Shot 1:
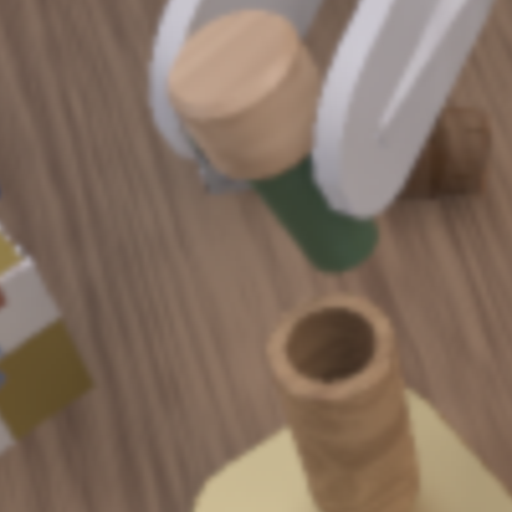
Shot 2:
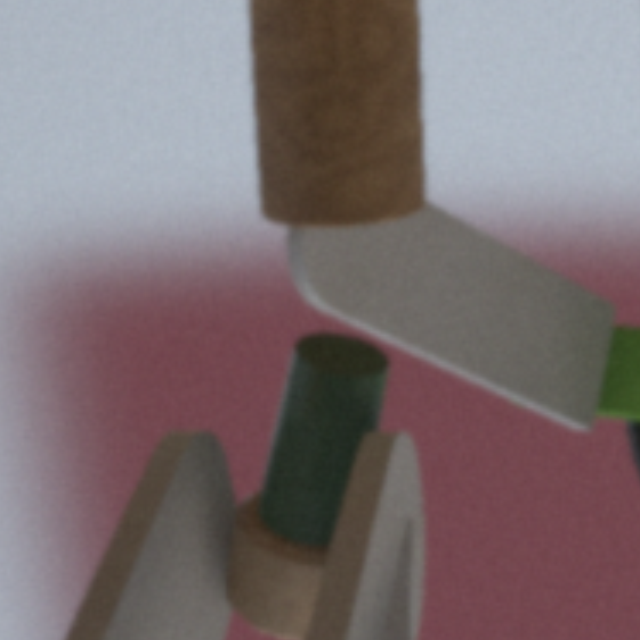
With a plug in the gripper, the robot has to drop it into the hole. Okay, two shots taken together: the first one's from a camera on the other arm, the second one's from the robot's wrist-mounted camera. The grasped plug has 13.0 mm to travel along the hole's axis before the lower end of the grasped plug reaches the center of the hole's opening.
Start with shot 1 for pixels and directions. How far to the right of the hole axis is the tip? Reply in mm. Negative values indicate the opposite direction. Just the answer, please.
4.4

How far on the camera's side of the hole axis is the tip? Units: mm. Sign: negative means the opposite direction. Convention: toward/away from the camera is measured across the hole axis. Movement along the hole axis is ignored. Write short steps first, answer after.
Shot 1: tip at [343, 242], hole at [331, 344]
Shot 2: tip at [342, 354], hole at [343, 210]
Let g be the gap along the axis, d the offset away from shot 1's camera, and s the offset to the right in shot 1
s ≈ 4.4 mm
In shot 1 it looks 11.6 mm out along the axis: 0.6 g + 0.8 d - 0.01 s = 11.6
In shot 2 it looks 14.0 mm out along the axis: 0.98 g + 0.13 d + 0.16 s = 14.0
Solving: g = 12.9 mm, d = 4.9 mm
Answer: -4.9

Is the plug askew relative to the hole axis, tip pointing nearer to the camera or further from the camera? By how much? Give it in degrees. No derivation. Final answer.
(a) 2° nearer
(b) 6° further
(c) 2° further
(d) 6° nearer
d
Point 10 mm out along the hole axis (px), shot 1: [318, 296]
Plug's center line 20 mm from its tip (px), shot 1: [269, 125]
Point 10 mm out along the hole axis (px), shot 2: [349, 306]
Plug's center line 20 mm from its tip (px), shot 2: [308, 525]
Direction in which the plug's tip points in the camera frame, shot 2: [0.27, -0.88, -0.38]
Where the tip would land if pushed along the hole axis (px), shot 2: [333, 225]
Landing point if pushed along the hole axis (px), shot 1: [357, 308]

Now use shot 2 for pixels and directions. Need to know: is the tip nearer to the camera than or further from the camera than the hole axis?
Nearer

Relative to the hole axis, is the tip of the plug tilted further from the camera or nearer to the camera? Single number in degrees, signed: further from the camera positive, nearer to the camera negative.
-8

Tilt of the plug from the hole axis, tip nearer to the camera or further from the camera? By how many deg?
Nearer, 8°
